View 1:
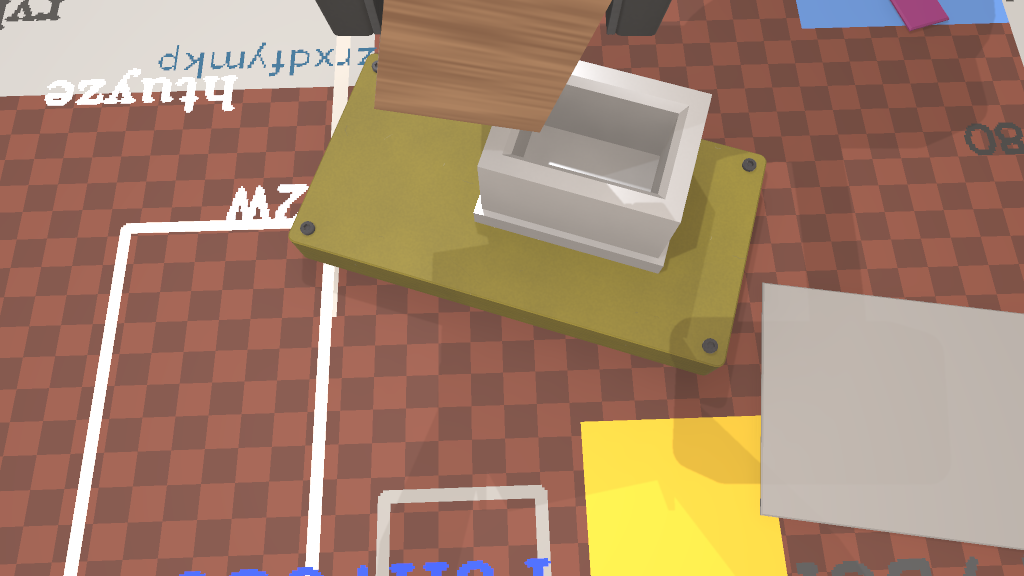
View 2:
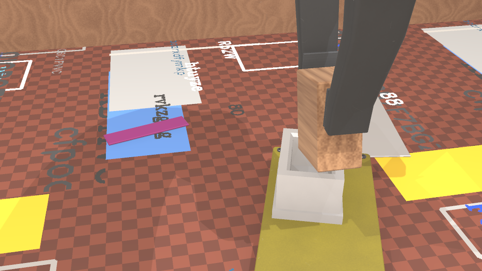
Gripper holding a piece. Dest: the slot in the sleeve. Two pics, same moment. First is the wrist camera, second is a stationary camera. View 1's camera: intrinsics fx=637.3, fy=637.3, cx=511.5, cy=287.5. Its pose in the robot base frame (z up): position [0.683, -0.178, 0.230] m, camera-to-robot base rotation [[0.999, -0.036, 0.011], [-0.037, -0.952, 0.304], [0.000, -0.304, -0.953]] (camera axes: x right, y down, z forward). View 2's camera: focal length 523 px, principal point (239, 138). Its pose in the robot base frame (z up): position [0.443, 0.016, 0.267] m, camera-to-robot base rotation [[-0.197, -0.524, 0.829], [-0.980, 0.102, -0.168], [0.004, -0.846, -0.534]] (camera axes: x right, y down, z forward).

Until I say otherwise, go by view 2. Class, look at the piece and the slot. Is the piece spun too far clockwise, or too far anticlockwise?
anticlockwise
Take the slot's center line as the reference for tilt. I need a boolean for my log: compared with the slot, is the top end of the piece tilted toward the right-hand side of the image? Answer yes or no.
no
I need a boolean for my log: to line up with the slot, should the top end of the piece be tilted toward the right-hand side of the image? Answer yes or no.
yes
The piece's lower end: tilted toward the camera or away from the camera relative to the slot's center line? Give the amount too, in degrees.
Toward, 13.4°
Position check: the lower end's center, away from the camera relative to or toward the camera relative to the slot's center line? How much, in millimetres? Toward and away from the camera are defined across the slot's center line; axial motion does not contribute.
Toward, 34 mm
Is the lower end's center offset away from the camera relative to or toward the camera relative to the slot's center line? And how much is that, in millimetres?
Toward, 34 mm
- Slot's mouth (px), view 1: (597, 129)
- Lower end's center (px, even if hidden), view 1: (460, 79)
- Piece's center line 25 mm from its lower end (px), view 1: (481, 5)
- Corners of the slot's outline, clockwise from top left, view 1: (538, 72), (680, 109), (659, 190), (511, 150)
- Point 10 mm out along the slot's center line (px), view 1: (601, 108)
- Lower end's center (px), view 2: (328, 158)
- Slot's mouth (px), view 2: (311, 152)
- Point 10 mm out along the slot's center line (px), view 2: (312, 139)
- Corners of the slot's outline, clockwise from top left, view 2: (293, 134), (331, 137), (332, 172), (290, 168)
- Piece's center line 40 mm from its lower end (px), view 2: (328, 89)
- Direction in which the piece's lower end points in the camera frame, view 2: [0.05, 0.95, 0.31]
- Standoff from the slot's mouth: 19 mm
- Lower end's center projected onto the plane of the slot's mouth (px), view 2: (325, 185)
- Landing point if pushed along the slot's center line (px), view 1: (465, 123)
